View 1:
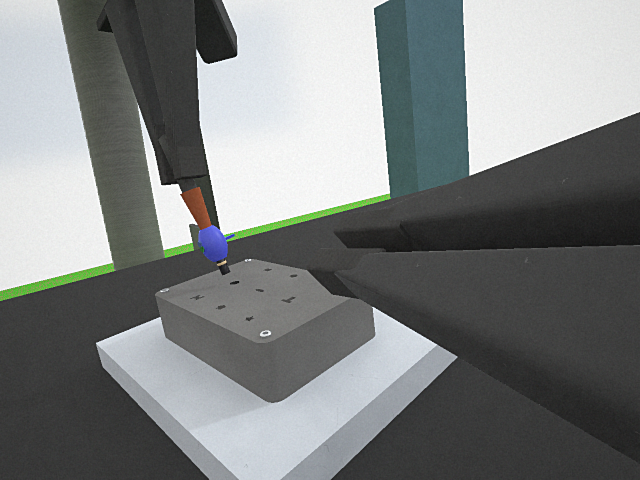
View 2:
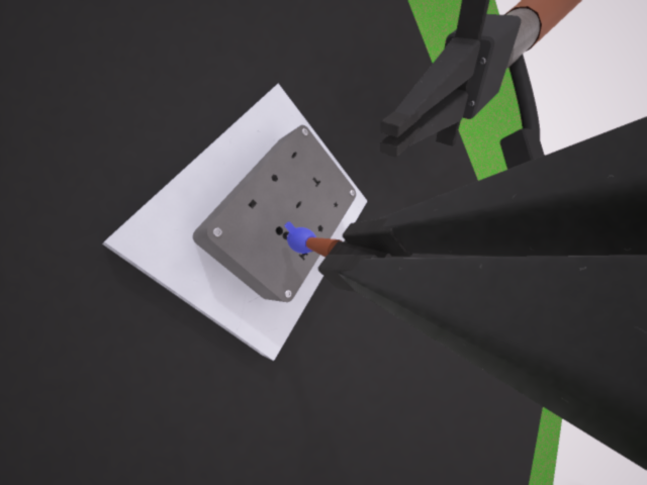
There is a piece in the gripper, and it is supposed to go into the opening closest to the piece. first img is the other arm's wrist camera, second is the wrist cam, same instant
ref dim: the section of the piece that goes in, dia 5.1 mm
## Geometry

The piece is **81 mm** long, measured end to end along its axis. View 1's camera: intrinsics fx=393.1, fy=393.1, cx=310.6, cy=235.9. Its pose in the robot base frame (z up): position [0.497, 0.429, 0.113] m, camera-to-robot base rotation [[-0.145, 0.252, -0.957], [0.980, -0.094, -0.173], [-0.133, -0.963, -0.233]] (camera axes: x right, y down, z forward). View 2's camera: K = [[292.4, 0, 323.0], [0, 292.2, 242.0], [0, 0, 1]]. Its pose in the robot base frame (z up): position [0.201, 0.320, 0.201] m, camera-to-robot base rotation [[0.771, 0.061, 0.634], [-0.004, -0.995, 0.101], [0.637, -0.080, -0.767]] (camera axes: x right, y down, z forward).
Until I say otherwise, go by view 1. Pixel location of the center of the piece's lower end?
[226, 273]
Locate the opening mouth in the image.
[234, 282]
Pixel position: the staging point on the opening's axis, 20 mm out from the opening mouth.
[228, 249]
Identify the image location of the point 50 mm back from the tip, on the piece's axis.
[189, 190]
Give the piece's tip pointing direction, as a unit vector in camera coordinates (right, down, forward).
[0.37, 0.92, 0.15]
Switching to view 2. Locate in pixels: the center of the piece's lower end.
[285, 235]
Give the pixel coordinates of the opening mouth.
[279, 230]
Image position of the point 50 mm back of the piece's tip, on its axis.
[337, 250]
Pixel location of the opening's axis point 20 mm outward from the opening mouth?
[297, 227]
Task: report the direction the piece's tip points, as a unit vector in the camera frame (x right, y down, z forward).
[-0.59, -0.17, 0.79]
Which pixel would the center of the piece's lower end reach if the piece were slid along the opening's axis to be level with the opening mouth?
[280, 236]
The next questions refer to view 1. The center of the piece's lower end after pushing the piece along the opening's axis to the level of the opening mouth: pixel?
[228, 283]
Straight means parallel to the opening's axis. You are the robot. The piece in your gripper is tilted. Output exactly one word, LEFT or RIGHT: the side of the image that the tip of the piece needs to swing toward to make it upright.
LEFT
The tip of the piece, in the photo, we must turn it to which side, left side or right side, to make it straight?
left
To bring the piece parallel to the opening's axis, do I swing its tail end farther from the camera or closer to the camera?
Closer
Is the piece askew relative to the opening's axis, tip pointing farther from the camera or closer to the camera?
Closer
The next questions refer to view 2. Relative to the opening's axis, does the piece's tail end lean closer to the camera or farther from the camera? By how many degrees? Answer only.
Closer, 5°
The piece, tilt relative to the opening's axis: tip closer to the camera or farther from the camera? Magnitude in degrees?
Farther, 5°
